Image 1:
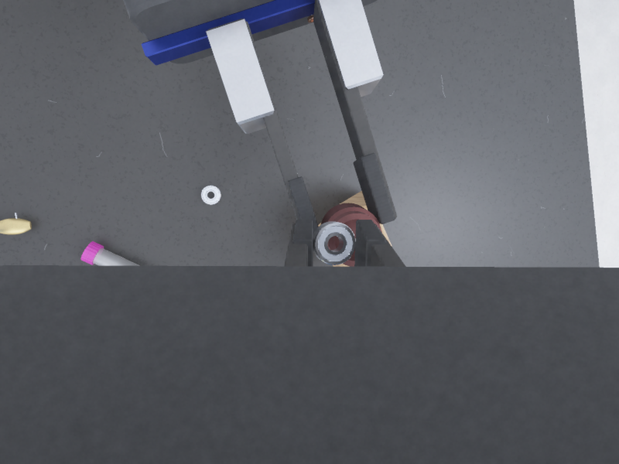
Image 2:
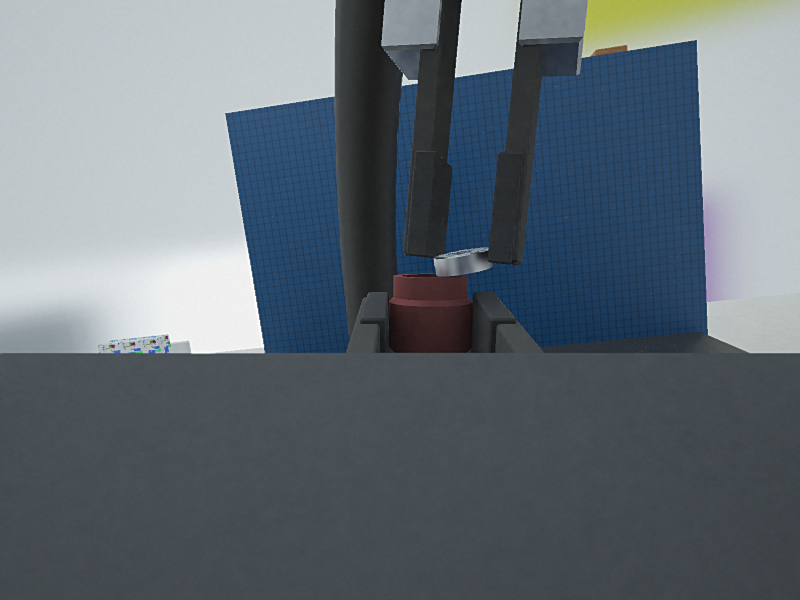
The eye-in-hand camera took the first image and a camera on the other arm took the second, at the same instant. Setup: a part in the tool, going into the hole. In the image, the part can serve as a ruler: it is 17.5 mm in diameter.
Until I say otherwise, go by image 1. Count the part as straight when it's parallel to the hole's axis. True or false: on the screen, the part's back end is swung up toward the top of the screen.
True
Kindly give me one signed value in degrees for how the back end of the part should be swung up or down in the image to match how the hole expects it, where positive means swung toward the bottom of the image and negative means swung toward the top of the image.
+6.1°
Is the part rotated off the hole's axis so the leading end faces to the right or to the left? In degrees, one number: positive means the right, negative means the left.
-9.0
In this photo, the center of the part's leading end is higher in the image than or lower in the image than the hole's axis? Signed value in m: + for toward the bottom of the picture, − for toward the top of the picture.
0.0002
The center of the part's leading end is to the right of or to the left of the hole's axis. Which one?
Left
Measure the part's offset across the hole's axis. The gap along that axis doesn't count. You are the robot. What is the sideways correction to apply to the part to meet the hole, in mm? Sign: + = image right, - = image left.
+10.6 mm
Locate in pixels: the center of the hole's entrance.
(356, 240)
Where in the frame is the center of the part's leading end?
(331, 242)
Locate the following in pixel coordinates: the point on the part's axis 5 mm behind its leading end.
(335, 243)
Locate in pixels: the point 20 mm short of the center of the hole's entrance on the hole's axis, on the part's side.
(366, 252)
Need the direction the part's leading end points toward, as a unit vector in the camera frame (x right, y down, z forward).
[-0.22, -0.09, 0.97]
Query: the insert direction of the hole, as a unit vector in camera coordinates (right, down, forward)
[-0.07, -0.20, 0.98]
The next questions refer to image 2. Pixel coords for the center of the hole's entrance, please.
(430, 275)
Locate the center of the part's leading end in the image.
(464, 270)
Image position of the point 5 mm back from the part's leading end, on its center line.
(461, 254)
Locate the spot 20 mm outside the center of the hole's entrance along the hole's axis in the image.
(431, 211)
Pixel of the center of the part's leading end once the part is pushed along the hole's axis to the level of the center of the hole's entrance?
(464, 276)
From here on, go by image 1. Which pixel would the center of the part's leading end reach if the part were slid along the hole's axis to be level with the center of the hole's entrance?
(331, 241)
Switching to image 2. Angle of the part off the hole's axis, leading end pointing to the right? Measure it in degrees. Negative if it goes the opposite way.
10.1
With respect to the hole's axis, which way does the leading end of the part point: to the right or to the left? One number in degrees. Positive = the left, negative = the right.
-10.1
